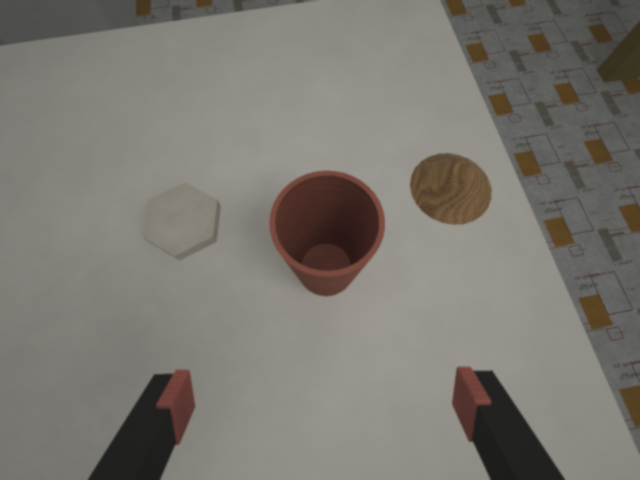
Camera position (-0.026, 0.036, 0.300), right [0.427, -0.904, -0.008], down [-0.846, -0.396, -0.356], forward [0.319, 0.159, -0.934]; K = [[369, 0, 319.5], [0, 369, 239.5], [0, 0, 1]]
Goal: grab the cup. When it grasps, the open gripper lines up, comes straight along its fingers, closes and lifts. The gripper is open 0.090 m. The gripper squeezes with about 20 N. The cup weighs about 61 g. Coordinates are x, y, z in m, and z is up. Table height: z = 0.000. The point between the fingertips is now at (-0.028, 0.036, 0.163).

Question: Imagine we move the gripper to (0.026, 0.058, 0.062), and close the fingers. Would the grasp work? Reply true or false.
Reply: false

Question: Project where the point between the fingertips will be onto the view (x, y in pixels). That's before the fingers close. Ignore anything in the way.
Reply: (326, 288)

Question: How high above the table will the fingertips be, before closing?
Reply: 0.062 m

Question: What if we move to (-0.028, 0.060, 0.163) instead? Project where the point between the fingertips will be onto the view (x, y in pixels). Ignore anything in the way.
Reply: (261, 355)

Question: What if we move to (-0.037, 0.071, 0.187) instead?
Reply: (199, 364)

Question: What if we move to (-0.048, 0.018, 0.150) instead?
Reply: (343, 464)

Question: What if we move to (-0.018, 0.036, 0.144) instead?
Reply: (333, 362)
